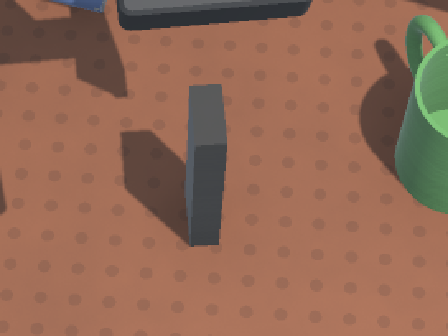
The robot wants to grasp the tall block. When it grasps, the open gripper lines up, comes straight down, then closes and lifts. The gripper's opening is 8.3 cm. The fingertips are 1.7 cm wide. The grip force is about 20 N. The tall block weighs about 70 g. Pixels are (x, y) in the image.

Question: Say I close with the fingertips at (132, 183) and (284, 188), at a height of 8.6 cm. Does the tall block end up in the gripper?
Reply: Yes.
